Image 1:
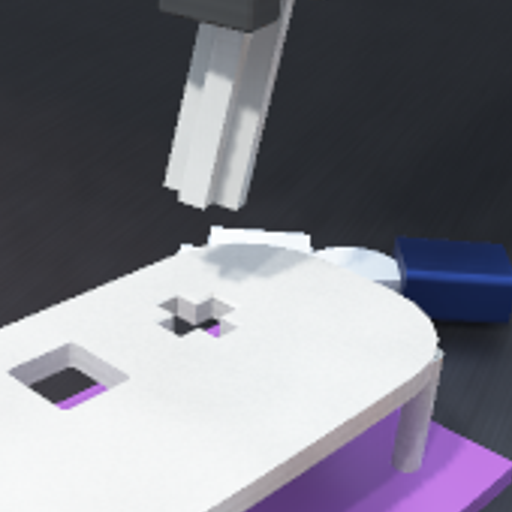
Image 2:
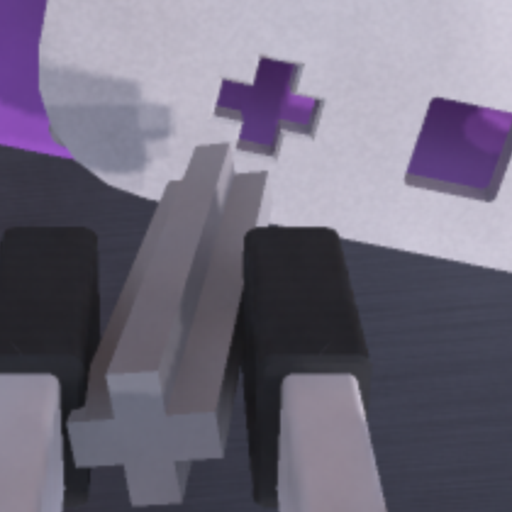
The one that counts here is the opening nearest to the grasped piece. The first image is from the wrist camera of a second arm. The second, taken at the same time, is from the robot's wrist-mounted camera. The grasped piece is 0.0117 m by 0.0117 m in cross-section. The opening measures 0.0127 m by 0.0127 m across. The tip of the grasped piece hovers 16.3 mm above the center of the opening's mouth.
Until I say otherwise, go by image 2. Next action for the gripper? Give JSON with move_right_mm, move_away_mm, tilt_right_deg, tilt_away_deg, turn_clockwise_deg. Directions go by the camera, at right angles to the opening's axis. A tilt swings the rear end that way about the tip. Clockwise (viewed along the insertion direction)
{"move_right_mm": 6.8, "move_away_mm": -2.9, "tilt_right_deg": 7, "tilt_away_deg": 6, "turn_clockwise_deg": 22}
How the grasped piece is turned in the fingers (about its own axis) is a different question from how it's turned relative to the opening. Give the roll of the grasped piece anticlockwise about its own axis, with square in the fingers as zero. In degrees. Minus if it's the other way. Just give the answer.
+9
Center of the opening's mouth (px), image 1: (197, 313)
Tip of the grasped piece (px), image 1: (204, 194)
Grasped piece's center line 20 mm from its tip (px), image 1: (233, 67)
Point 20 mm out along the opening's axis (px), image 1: (207, 192)
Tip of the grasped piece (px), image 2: (220, 192)
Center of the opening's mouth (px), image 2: (267, 109)
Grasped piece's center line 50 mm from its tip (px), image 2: (156, 401)
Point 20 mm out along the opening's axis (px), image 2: (278, 174)
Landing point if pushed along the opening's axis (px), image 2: (216, 137)
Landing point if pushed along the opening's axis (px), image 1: (196, 289)
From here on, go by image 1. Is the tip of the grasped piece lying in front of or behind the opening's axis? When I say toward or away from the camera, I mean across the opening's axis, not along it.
Behind
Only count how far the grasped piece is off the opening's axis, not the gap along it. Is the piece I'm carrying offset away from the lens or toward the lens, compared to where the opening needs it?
It's offset away from the lens.
